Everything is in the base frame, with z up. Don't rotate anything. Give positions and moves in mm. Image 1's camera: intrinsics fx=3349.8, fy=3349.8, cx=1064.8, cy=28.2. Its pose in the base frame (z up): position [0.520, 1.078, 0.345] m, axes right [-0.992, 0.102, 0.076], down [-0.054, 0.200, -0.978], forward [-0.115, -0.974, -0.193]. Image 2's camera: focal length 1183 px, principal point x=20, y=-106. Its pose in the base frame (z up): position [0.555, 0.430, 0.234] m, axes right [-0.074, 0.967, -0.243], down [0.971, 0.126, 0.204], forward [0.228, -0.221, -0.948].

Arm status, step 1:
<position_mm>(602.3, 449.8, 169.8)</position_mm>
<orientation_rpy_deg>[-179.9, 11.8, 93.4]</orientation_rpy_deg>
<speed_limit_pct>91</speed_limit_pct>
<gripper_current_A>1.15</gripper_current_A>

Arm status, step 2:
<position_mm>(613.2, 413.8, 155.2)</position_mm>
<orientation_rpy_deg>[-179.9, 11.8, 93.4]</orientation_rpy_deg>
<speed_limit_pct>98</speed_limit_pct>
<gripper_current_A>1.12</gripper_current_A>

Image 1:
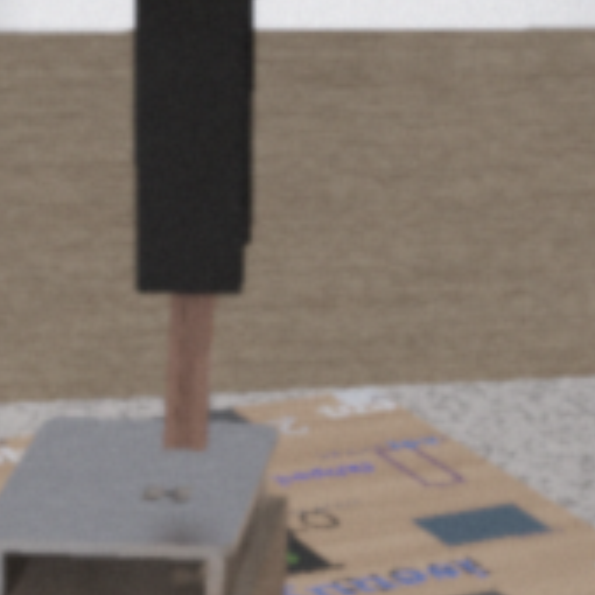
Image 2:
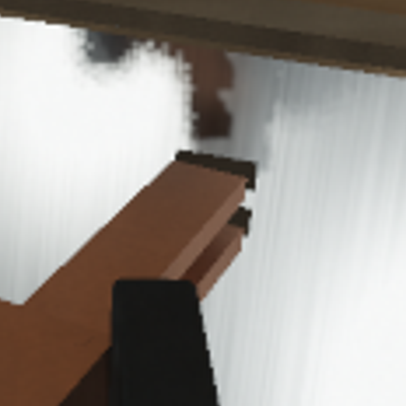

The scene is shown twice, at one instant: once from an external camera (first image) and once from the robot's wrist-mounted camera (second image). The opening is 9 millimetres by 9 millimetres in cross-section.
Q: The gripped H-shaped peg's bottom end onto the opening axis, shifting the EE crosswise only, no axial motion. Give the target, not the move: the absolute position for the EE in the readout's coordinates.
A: (616.4, 413.9, 155.2)
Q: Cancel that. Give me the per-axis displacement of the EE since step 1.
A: (10.9, -36.0, -14.6)
